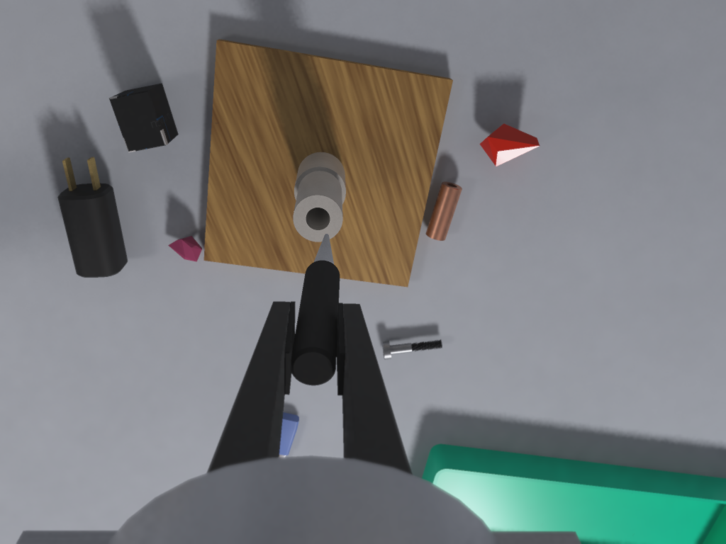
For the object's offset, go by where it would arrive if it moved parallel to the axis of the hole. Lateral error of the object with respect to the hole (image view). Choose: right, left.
Right
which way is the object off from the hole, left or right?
right
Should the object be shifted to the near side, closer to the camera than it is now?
Yes
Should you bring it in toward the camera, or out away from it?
In toward the camera
